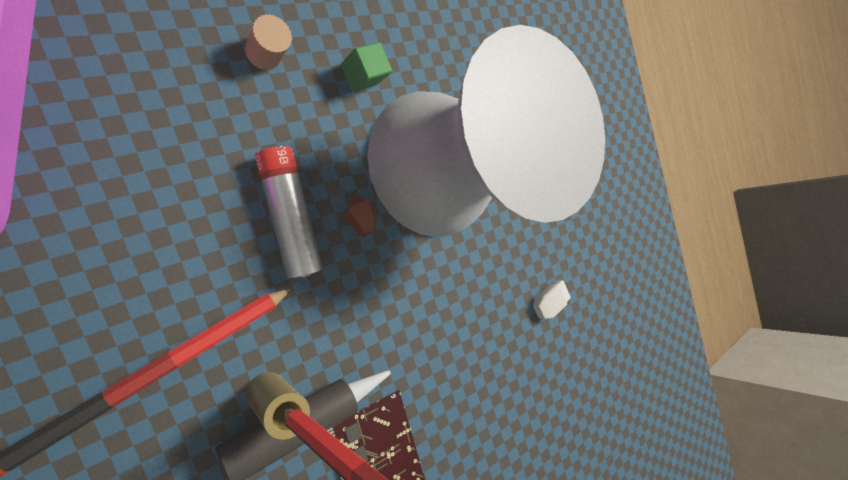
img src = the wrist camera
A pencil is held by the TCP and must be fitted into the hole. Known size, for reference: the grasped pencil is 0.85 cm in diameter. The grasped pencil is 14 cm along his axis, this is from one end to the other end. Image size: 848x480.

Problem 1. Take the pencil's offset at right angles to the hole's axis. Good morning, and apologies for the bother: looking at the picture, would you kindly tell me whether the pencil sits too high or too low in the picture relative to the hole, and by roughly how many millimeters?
Too high, by 5.5 mm
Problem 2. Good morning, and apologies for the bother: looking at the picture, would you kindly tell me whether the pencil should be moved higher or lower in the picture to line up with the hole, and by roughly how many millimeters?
Lower, by 5.5 mm
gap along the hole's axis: 9.8 mm
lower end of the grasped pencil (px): (285, 410)
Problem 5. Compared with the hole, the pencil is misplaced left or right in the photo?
Left
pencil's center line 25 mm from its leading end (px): (311, 433)
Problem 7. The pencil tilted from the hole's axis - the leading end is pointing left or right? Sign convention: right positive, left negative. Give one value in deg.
-8
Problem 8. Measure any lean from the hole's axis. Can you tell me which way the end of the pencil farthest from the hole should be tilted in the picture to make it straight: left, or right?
Left
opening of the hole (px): (287, 416)
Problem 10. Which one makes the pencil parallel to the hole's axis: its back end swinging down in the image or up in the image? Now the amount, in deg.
4° up
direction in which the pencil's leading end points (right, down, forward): [-0.64, -0.04, 0.77]
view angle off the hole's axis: 22°
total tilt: 9°
